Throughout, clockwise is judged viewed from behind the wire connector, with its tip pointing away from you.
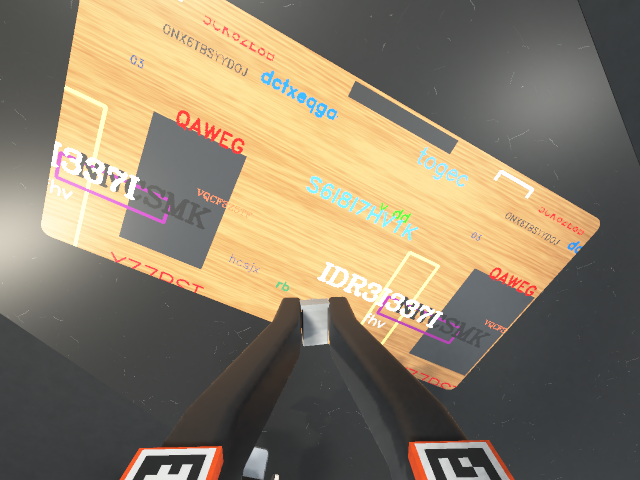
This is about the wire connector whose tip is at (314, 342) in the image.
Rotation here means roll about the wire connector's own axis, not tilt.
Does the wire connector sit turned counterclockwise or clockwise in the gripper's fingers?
Counterclockwise
